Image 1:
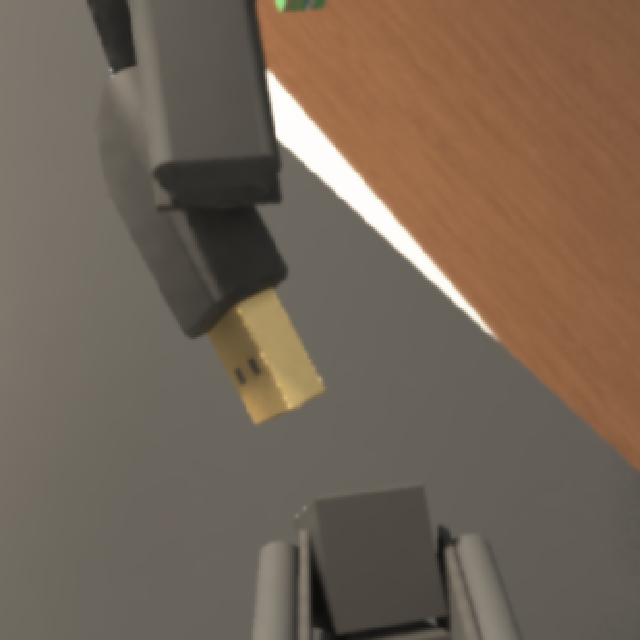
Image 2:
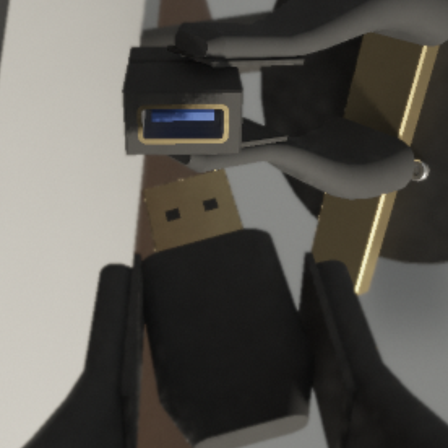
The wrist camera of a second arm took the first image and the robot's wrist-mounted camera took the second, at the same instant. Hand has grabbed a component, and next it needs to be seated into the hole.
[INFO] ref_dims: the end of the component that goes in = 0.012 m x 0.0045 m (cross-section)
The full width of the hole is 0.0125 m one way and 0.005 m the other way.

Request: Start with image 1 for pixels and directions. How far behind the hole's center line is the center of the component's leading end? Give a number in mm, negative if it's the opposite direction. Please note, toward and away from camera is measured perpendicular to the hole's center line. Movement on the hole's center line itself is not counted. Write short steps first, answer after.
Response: Image 1: tip at (289, 409), hole at (351, 499)
Image 2: tip at (185, 187), hole at (183, 124)
Let g be the gap along the axis, d the offset away from image 1's camera, and s the offset to the right in image 1
s ≈ -5.0 mm
In image 1 it looks 10.7 mm out along the axis: 1.0 g - 0.09 d = 10.7
In image 2 it looks 0.1 mm across the axis (right is positive): -0.98 d + 0.19 s = 0.1
Solving: g = 10.6 mm, d = -1.1 mm
Answer: -1.1
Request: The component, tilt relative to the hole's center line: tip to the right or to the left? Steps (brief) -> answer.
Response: Tip at (289, 409)
30 mm back along its center line: (153, 152)
If it were straight, that would be at (250, 154)
The difference has a component of 89.5 px to the left
At about 9.25 px/mm, that's 89.5 / 9.25 = 9.7 mm
Its back end leans asin(9.7 / 30) = 19° that way, so its tip points to the right
Answer: Right
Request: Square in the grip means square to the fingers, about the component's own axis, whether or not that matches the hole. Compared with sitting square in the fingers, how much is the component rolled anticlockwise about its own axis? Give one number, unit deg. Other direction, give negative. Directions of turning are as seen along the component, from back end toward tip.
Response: 10
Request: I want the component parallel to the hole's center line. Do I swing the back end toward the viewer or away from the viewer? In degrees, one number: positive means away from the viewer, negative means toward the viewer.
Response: 15
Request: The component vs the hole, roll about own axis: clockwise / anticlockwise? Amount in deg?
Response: 12° anticlockwise
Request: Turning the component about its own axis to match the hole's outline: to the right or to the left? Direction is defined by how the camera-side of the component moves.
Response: Left
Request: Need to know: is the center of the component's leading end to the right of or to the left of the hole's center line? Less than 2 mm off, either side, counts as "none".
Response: Left
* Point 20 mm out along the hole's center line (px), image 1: (322, 323)
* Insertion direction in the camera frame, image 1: [0.16, 0.98, -0.14]
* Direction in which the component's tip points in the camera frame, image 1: [0.46, 0.88, 0.11]
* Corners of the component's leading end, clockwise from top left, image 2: (142, 189), (224, 166), (228, 185), (148, 207)
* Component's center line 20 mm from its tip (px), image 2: (218, 309)
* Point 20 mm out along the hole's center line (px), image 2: (185, 188)
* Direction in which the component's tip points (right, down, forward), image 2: [-0.21, -0.76, 0.61]
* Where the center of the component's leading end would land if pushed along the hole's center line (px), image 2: (184, 154)
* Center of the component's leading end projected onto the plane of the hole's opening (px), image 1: (304, 506)
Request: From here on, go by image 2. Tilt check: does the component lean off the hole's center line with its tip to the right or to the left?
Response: Left
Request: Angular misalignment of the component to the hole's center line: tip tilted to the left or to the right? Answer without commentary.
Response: Left
